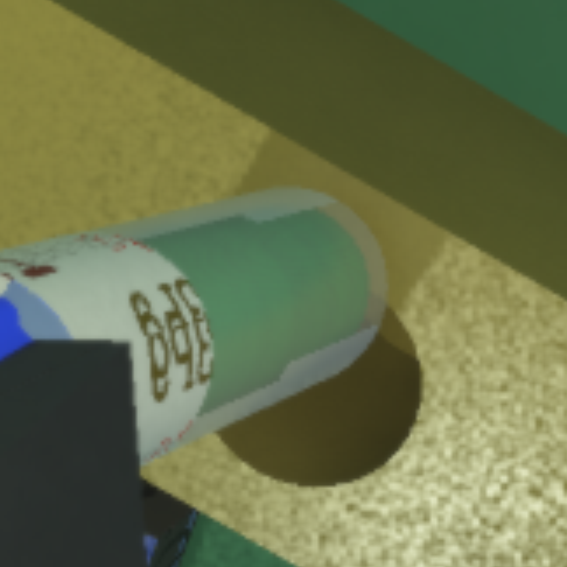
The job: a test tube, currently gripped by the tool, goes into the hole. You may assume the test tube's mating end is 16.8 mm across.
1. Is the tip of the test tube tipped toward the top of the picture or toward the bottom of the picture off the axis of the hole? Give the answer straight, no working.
down
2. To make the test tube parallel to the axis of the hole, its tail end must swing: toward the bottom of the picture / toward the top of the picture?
down
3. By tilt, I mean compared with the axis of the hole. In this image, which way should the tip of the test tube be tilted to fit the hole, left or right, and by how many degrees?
Right, 3 degrees
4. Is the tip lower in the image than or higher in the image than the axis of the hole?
higher
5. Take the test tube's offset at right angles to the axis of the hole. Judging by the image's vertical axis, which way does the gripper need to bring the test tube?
Down
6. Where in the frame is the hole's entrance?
[309, 378]
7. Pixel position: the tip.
[291, 285]
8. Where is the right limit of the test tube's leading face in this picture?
[381, 285]
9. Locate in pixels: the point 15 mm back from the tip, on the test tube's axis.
[217, 311]
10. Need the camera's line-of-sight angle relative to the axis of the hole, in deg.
30°
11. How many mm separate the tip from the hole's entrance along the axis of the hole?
1.4 mm
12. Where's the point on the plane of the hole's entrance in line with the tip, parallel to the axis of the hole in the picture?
[298, 280]
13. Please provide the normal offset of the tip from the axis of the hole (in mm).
8.7 mm
